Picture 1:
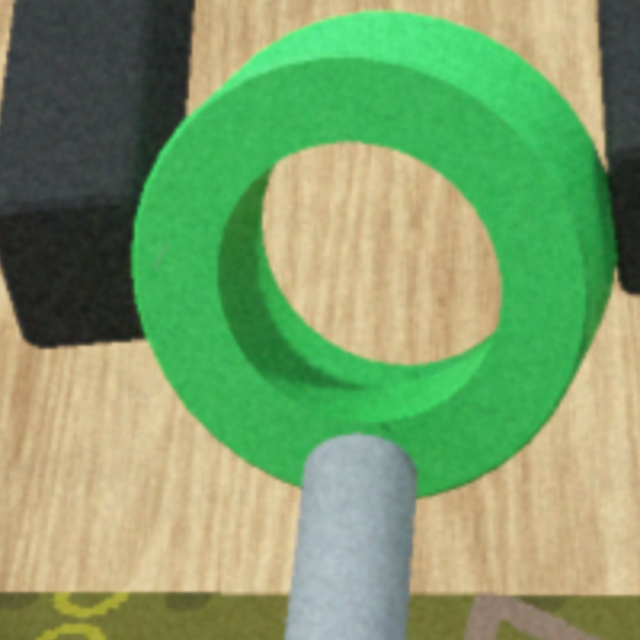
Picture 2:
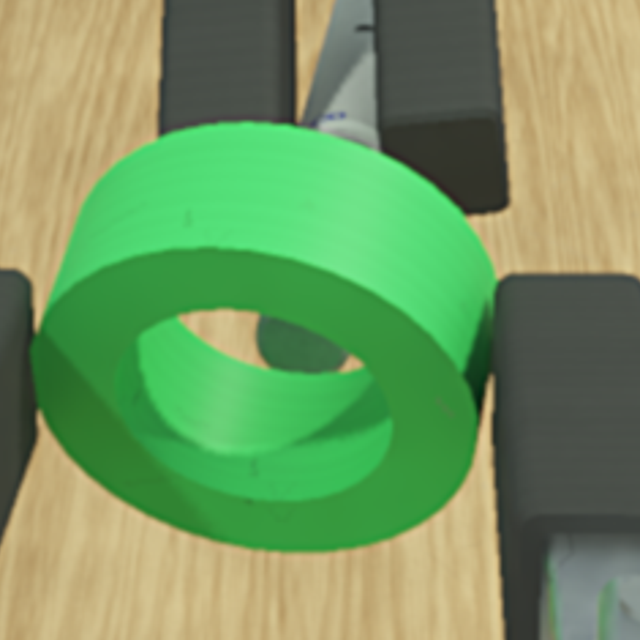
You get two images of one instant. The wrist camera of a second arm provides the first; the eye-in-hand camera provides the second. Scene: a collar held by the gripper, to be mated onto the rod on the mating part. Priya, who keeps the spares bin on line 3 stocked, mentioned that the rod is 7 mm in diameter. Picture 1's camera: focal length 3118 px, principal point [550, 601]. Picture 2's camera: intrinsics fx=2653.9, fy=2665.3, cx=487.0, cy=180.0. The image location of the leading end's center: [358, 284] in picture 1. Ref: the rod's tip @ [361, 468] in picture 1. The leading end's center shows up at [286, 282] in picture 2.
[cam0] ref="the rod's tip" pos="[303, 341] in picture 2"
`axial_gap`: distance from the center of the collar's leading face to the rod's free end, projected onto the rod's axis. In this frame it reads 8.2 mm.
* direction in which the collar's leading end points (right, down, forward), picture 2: [0.14, -0.69, 0.71]
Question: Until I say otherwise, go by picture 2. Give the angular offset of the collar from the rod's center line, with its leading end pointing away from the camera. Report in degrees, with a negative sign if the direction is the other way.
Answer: -24.9
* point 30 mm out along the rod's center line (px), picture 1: [391, 156]
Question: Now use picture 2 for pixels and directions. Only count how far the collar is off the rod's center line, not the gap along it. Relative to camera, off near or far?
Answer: Near
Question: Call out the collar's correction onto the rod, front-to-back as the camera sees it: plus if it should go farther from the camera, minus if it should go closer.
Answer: +7.4 mm
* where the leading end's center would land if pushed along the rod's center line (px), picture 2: [298, 238]
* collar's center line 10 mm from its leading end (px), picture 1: [393, 238]
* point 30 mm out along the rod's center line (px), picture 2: [256, 542]
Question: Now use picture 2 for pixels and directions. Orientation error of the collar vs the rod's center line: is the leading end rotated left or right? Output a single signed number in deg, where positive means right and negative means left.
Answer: 0.7
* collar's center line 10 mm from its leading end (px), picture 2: [256, 396]
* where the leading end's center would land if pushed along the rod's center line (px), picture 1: [348, 376]
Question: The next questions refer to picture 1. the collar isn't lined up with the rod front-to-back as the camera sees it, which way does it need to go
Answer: back, away from the camera
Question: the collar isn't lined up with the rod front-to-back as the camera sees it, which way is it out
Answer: forward, toward the camera
